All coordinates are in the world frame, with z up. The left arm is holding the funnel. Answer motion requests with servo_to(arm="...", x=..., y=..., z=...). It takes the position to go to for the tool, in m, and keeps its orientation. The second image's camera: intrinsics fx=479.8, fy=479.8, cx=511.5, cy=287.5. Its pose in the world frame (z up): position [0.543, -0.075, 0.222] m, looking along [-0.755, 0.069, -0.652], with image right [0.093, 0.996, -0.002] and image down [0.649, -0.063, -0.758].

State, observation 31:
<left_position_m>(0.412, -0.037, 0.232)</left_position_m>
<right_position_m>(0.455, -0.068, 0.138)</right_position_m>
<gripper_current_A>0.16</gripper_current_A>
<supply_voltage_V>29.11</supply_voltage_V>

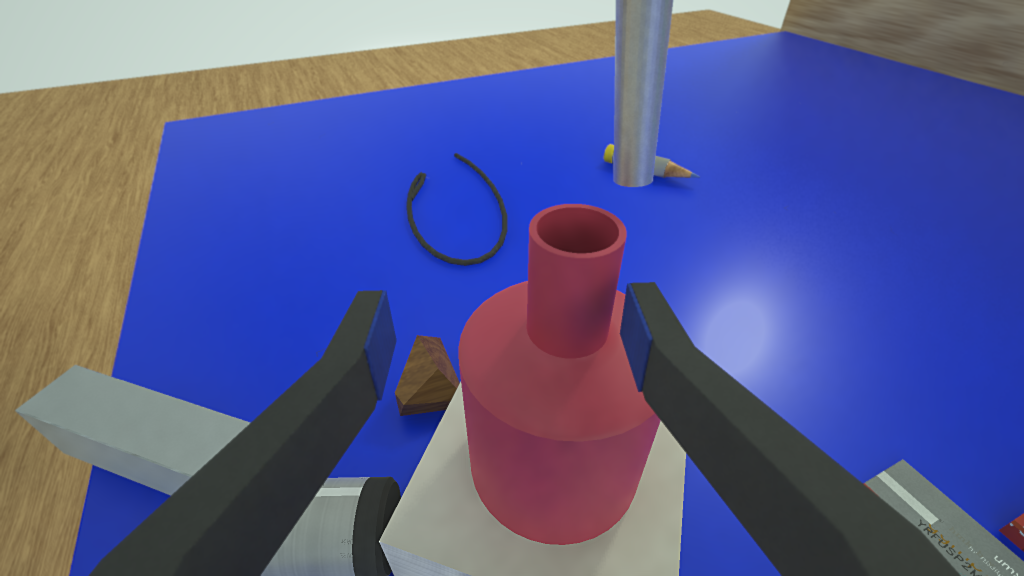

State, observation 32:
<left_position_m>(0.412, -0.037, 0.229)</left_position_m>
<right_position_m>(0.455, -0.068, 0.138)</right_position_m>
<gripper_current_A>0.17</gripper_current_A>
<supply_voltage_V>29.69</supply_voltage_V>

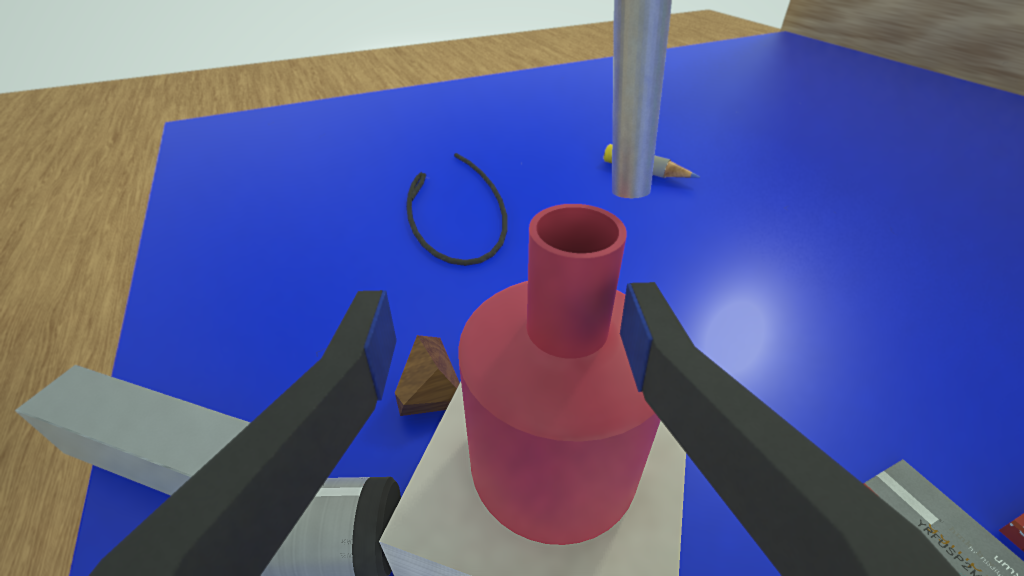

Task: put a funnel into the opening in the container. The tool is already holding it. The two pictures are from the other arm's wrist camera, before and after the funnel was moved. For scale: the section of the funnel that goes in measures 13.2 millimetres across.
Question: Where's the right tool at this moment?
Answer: (0.455, -0.068, 0.138)

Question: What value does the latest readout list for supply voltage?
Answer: 29.69 V

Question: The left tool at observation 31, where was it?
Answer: (0.412, -0.037, 0.232)

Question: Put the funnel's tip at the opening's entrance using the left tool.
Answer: servo_to(arm="left", x=0.428, y=-0.055, z=0.228)
